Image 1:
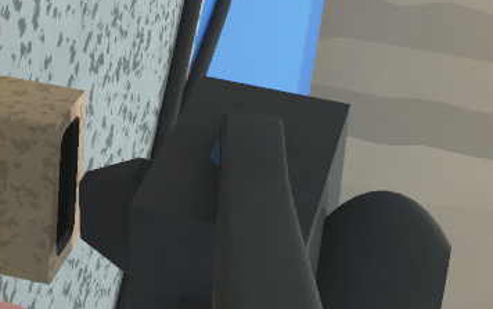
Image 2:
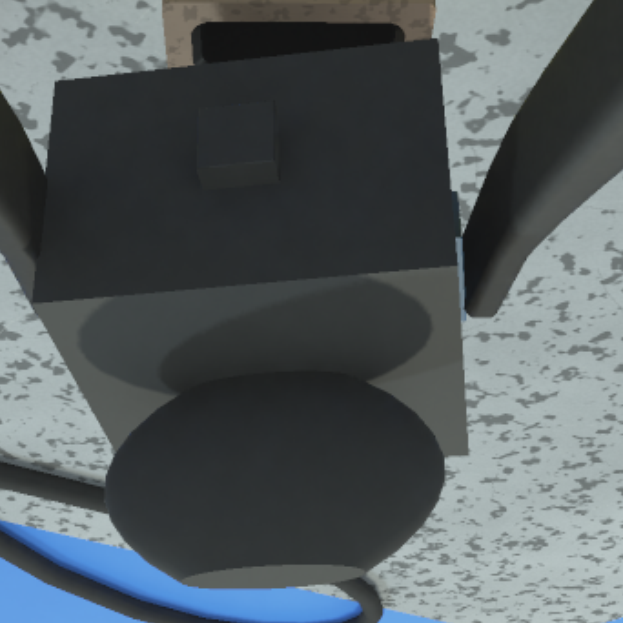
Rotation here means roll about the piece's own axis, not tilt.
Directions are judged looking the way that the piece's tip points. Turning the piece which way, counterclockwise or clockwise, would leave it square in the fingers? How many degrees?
9° clockwise
